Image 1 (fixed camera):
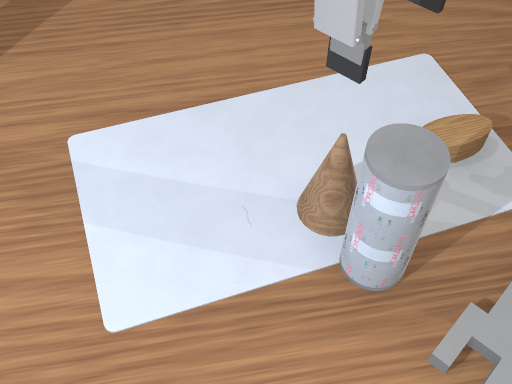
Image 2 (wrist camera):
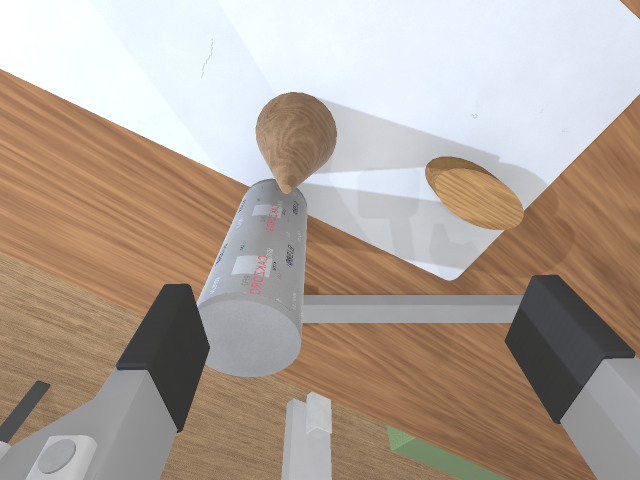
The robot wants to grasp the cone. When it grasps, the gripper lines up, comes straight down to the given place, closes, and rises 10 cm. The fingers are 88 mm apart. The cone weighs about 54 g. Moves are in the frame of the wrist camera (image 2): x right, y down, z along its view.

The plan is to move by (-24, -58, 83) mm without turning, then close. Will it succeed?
Yes
